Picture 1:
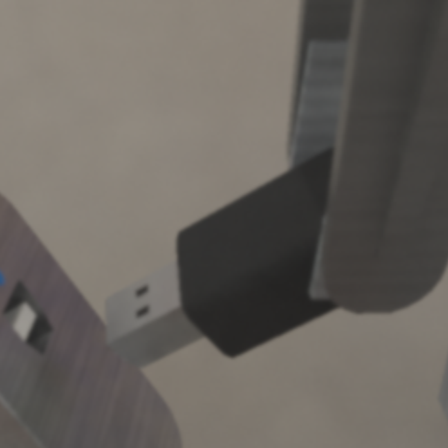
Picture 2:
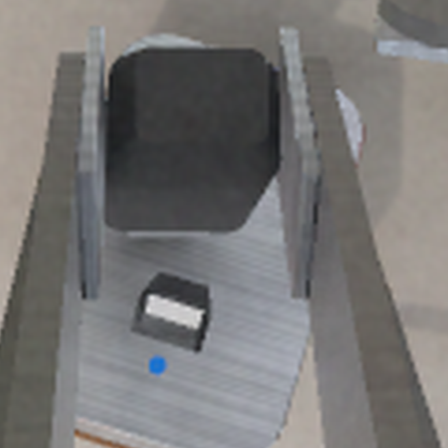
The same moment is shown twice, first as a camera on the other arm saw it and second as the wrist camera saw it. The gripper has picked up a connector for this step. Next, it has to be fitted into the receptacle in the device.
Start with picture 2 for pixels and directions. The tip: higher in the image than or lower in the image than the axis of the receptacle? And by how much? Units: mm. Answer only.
Higher, 10.8 mm

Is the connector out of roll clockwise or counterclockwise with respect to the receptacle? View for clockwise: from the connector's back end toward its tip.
Counterclockwise

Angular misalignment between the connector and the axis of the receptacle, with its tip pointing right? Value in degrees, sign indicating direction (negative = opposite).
0
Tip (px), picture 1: (122, 337)
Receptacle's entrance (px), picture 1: (29, 319)
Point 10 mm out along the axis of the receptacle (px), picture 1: (95, 283)
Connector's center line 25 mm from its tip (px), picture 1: (297, 247)
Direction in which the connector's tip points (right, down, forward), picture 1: [-0.79, 0.40, 0.47]
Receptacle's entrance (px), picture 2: (174, 310)
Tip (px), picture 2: (164, 205)
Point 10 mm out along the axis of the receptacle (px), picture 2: (182, 296)
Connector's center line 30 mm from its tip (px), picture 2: (191, 127)
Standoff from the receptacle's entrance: 6.1 mm
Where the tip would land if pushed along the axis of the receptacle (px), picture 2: (160, 218)
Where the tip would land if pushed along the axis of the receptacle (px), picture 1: (83, 357)
